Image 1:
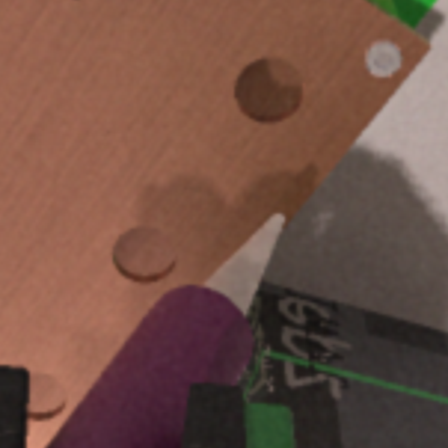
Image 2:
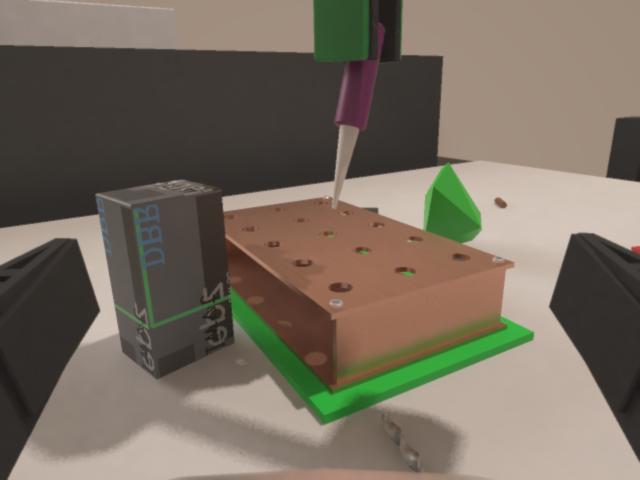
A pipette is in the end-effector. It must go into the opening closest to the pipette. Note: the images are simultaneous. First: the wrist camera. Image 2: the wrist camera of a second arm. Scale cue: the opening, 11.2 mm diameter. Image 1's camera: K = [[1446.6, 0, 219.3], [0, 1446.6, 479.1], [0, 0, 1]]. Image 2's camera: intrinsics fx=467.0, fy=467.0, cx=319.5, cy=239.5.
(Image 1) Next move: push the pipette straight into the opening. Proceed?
No. Swing the pipette's tail end 18° right and 7° to the far side, pivoting on its tip. Shift the pipette 2.9 mm to the near side. Then guide it straight in.

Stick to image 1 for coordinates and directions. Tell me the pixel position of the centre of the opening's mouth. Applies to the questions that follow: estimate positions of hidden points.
(269, 91)

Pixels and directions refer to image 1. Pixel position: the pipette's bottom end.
(279, 218)

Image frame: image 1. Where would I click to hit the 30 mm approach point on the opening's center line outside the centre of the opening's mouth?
(279, 180)

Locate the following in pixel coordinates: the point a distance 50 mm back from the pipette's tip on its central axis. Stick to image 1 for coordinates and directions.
(161, 393)

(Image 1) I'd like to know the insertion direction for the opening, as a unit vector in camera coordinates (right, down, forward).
[-0.02, -0.63, 0.77]

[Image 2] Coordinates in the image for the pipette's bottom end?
(333, 208)

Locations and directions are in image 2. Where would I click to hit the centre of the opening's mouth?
(340, 287)

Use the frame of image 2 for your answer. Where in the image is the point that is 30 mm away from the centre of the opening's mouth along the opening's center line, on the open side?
(339, 222)

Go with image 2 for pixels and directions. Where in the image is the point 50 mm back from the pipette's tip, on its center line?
(356, 91)

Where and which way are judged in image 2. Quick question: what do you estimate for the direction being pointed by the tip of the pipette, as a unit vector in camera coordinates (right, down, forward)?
[-0.19, 0.98, 0.05]

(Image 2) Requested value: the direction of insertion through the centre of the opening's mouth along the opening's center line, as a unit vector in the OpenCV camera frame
[0.02, 0.95, 0.31]

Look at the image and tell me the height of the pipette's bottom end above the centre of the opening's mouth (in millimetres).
35.9 mm

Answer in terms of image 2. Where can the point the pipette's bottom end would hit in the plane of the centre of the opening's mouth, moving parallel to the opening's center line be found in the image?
(334, 286)

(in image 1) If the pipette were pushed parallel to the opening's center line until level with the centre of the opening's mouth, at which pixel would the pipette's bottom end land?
(267, 108)

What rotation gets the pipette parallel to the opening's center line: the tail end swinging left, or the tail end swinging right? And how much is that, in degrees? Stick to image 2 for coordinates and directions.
Left, 12°

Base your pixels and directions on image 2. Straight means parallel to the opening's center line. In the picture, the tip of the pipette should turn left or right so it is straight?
right
